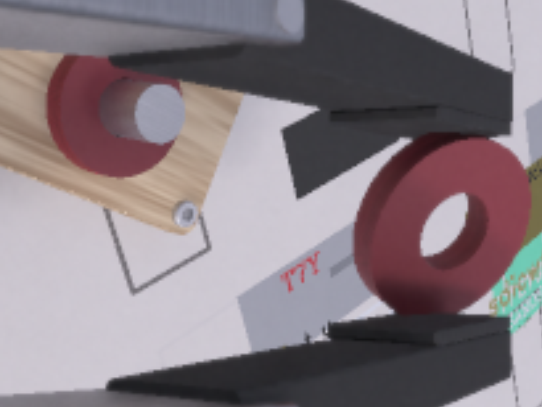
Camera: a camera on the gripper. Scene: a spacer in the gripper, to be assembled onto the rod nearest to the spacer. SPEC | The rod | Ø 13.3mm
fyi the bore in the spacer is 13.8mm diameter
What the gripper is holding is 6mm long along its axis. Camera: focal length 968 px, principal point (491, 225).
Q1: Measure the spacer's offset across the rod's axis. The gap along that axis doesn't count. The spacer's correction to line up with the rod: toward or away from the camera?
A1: Away
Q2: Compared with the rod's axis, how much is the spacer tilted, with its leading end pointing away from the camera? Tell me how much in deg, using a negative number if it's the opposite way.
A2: +12
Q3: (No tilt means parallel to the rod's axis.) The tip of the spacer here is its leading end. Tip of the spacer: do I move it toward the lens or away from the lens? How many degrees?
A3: Toward the lens, 12°
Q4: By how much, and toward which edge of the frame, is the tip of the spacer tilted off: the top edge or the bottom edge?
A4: 15° toward the top edge
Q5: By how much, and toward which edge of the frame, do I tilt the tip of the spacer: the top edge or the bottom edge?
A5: 15° toward the bottom edge
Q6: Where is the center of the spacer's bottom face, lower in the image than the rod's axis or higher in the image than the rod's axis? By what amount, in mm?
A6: Lower, 10.6 mm
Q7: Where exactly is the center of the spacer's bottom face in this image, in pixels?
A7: (435, 218)
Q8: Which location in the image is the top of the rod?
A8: (161, 113)
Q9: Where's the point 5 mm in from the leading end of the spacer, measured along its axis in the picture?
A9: (452, 230)
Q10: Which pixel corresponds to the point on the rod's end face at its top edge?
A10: (165, 84)
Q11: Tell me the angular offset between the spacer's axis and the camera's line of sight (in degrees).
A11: 44°
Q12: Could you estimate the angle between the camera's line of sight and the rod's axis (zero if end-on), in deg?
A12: 38°
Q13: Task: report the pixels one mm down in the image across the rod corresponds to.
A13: 4.5
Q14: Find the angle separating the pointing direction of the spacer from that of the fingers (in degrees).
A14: 70°
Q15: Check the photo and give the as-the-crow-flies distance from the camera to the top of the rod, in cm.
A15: 23.0 cm
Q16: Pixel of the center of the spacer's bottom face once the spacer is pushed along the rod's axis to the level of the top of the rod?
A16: (117, 155)
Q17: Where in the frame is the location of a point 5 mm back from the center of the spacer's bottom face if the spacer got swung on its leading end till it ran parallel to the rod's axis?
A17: (459, 223)
